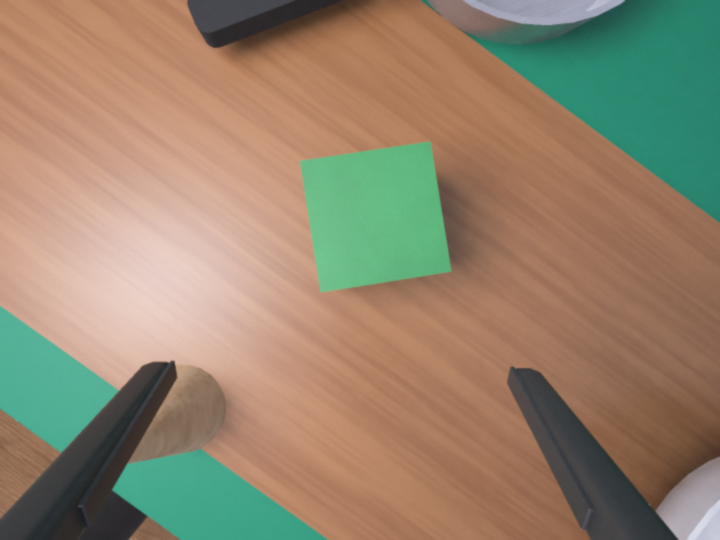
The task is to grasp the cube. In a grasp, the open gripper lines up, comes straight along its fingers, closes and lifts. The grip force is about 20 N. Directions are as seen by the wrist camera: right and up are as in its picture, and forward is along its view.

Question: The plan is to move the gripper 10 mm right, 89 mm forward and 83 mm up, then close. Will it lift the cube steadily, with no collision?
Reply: No.

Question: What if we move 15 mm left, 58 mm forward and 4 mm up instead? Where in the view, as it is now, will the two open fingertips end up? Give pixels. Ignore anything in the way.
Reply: (204, 321) and (414, 326)

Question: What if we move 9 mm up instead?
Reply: (176, 331) and (508, 338)
